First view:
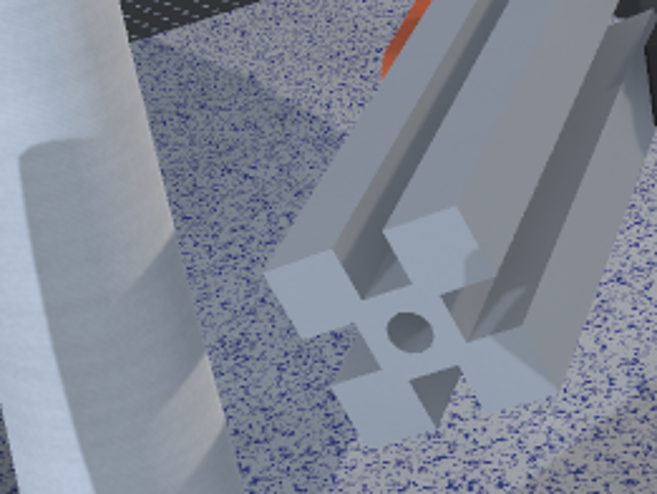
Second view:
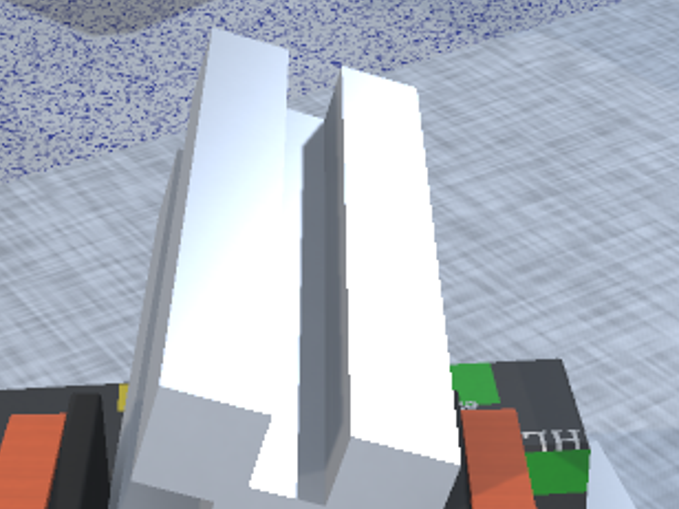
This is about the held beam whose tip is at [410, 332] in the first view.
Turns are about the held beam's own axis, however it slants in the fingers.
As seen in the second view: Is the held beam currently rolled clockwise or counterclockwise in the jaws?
clockwise
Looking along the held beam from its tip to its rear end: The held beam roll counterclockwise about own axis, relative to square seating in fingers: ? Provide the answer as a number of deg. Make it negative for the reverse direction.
18
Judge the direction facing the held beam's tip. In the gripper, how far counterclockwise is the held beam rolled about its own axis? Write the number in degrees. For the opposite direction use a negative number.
18
